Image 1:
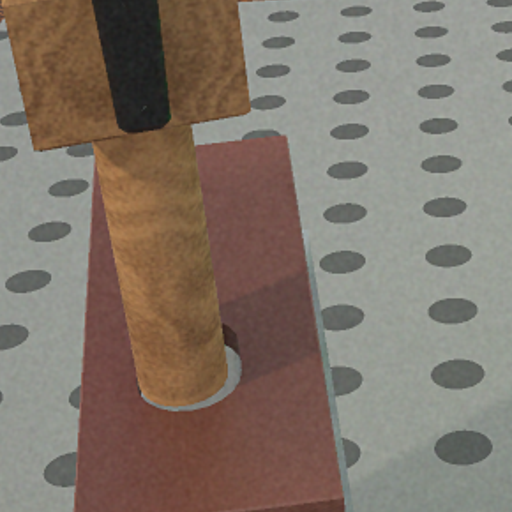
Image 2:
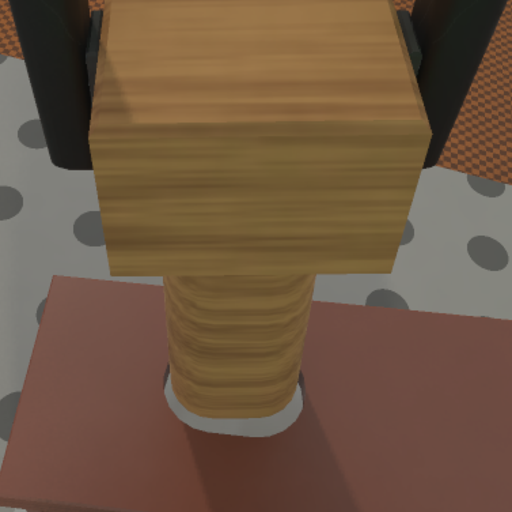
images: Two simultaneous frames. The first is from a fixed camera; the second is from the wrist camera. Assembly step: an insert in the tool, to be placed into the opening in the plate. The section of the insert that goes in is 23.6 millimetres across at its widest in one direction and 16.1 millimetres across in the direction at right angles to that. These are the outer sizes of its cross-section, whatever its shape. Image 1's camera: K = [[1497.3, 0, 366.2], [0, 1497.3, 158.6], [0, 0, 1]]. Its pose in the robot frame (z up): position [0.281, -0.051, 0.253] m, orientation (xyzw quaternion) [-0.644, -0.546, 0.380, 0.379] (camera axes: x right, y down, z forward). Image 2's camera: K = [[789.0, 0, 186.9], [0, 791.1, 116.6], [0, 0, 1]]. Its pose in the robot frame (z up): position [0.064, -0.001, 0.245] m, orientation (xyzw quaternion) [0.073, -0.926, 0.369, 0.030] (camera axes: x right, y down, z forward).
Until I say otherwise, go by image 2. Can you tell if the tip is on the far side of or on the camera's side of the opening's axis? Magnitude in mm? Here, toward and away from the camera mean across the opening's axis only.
Far side, 1 mm
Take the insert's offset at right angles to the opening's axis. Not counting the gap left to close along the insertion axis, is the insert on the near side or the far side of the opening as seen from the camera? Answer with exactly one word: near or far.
far
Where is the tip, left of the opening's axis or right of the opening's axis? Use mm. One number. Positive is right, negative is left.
0
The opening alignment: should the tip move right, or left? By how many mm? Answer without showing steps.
0 mm
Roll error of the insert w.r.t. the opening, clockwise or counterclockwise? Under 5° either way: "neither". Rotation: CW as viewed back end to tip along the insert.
Counterclockwise
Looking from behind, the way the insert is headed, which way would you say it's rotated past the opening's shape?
Counterclockwise.
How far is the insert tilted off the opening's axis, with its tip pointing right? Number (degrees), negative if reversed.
1
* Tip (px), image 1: (180, 363)
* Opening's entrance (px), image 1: (188, 362)
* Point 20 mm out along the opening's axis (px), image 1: (174, 273)
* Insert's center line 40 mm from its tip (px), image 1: (149, 179)
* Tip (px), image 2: (233, 375)
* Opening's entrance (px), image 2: (234, 384)
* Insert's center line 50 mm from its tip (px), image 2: (241, 210)
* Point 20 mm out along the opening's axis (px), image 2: (239, 330)
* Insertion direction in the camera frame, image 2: [0.00, 0.69, 0.72]
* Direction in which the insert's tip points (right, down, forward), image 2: [0.02, 0.70, 0.72]
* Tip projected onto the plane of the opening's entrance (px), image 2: (233, 376)
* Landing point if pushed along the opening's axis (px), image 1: (181, 364)
